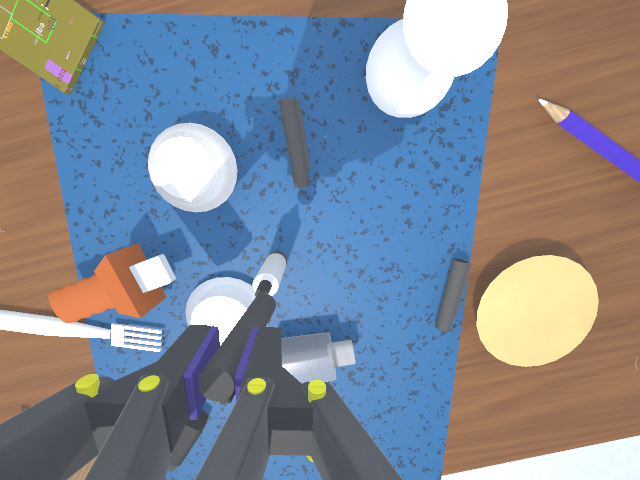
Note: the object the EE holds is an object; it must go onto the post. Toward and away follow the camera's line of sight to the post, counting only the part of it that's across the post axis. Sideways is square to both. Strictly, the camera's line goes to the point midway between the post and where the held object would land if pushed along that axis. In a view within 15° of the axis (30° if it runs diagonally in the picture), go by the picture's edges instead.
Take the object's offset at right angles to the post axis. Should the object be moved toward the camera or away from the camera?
away from the camera

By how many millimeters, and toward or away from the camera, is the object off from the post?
3.4 mm toward the camera.

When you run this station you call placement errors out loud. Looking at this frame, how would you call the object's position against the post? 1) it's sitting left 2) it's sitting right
2

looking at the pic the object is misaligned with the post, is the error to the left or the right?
to the right

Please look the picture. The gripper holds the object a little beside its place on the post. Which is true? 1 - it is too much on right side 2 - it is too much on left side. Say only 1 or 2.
1

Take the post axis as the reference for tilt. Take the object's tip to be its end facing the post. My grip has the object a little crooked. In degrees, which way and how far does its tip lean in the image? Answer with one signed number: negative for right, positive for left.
-5°

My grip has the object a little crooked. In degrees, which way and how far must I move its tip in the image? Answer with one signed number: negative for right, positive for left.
5°

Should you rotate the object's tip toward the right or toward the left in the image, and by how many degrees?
Toward the left, 5°
